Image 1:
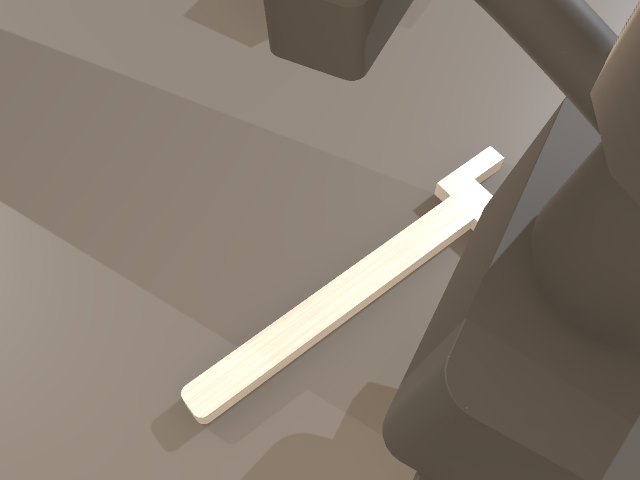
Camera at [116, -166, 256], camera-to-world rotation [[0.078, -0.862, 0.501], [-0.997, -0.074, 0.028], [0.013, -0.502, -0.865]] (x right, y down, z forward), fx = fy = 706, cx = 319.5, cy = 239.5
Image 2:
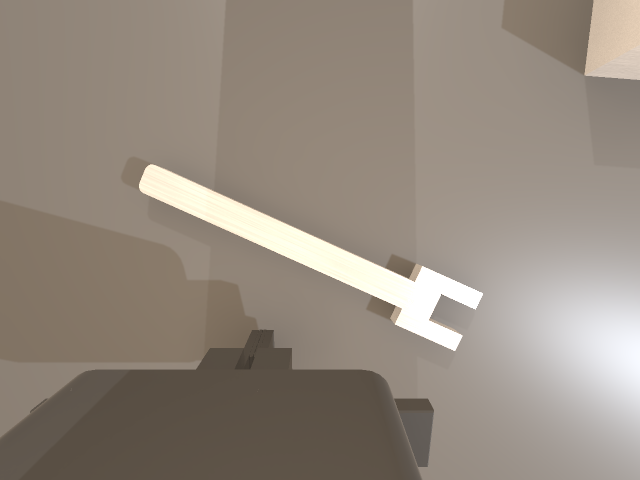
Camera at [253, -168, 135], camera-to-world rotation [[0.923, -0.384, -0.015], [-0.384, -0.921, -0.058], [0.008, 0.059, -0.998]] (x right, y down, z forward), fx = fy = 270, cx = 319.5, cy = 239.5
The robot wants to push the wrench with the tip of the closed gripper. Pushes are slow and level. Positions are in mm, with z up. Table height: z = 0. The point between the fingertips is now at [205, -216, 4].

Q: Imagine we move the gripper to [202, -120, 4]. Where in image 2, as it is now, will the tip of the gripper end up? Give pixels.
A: [179, 171]

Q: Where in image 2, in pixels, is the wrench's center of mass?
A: [324, 256]

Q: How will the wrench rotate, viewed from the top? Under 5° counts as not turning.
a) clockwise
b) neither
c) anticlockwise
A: a

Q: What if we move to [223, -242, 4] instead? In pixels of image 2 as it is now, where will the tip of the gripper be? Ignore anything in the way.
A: [318, 384]
